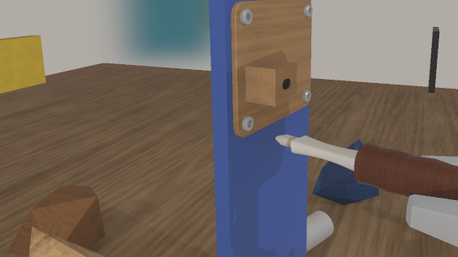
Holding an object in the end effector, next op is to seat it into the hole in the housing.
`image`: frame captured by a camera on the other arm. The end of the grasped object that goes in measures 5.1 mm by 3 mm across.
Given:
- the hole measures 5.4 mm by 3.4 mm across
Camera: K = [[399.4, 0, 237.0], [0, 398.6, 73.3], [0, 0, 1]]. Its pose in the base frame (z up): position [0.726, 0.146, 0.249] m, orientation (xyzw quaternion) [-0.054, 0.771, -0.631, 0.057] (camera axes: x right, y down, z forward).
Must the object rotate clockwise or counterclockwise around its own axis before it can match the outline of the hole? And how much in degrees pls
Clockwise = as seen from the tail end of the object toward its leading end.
Can't tell exactly from this view: somewhere between 7° clockwise and 25° counterclockwise. I'd look again from closer, or from another side.
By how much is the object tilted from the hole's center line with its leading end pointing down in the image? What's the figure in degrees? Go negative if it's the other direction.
-2
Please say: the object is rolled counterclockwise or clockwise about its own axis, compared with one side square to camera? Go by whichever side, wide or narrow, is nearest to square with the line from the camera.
counterclockwise
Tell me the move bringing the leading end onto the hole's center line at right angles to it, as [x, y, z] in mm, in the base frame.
[-6.0, -11.5, 15.9]
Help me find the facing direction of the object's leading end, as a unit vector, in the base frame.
[0.81, -0.59, -0.02]
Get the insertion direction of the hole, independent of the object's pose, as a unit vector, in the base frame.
[0.89, -0.46, 0.00]
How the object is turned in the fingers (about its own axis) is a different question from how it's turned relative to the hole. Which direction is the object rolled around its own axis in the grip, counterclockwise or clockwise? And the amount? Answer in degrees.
Can't tell exactly from this view: probably between 23° clockwise and 9° counterclockwise. I'd look again from closer, or from another side.
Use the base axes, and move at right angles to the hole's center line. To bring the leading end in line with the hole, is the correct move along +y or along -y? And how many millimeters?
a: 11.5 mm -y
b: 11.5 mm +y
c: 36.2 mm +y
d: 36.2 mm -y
a
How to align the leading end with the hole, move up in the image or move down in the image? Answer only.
up
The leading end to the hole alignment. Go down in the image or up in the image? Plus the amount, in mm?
19.3 mm up
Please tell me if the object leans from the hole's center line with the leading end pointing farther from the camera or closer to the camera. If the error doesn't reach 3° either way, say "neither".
farther
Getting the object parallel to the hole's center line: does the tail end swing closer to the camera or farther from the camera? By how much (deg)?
8° farther
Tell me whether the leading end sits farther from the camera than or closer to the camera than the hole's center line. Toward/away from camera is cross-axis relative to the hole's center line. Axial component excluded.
closer
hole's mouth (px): [286, 84]
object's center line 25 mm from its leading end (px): [342, 156]
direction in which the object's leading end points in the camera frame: [-0.71, -0.11, 0.70]
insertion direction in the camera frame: [-0.80, -0.10, 0.59]
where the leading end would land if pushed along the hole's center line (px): [267, 135]
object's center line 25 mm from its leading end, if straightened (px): [347, 153]
